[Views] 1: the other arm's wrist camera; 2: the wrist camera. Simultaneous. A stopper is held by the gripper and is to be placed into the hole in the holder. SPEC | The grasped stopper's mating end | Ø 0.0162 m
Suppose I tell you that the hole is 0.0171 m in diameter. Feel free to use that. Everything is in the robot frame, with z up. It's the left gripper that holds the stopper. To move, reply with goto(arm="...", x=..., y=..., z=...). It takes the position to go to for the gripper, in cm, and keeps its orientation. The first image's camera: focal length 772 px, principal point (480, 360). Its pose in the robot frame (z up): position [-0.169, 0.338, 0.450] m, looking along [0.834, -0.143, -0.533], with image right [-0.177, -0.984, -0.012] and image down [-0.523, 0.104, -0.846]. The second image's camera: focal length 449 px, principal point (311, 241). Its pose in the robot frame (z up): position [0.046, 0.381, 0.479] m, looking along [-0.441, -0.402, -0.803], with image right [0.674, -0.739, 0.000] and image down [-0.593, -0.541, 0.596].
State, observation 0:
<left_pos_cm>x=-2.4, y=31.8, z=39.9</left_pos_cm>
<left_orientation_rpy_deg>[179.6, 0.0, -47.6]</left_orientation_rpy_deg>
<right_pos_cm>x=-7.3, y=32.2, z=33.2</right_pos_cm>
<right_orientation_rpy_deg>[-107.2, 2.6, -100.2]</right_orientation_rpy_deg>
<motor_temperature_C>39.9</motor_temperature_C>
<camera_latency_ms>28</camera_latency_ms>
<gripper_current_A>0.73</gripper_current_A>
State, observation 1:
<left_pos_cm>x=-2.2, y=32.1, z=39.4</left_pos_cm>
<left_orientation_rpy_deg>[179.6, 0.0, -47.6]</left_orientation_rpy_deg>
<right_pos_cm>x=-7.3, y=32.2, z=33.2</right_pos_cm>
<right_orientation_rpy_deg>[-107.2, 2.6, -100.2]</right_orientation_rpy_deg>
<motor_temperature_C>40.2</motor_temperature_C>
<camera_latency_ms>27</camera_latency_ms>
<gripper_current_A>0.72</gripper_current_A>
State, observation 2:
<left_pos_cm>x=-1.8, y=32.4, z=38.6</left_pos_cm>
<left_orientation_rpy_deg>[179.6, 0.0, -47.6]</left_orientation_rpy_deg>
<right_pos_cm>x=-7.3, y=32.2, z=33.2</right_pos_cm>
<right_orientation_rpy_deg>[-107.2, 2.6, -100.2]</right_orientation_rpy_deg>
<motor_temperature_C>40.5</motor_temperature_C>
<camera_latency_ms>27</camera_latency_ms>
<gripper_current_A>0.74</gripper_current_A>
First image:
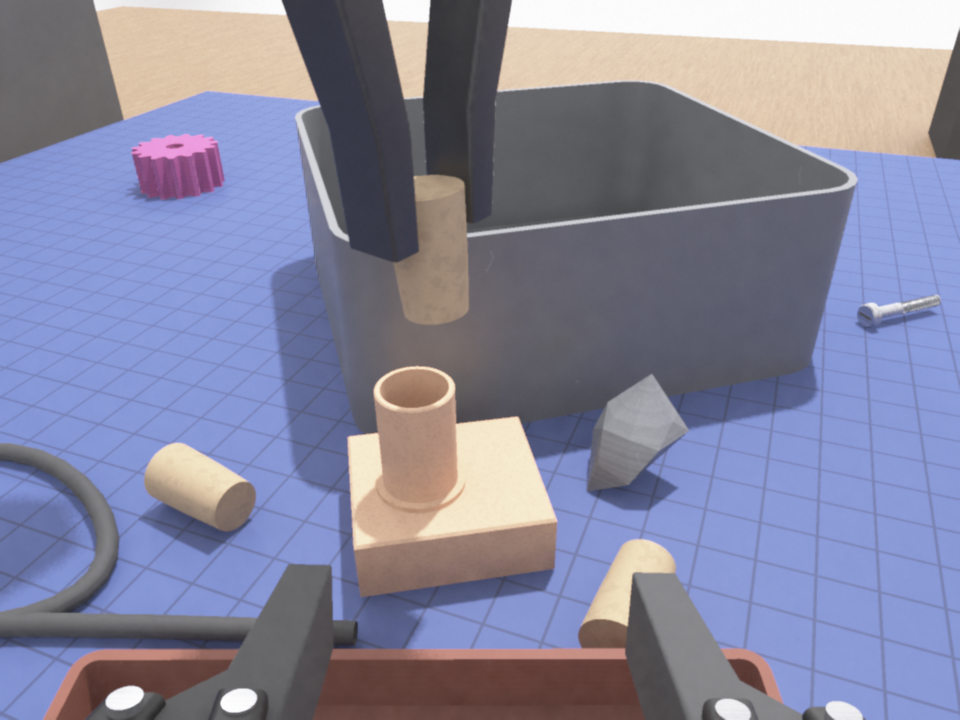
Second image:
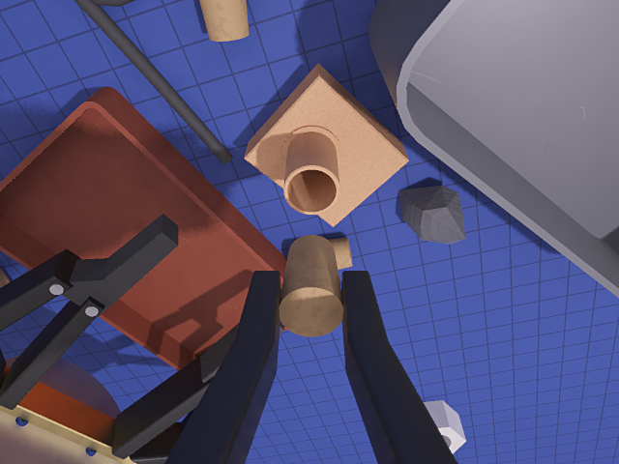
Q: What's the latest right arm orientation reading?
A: [-107.2, 2.6, -100.2]

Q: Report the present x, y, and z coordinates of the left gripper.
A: x=-1.8, y=32.4, z=38.6

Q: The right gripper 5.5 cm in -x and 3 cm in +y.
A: goto(arm="right", x=-12.8, y=35.2, z=33.2)
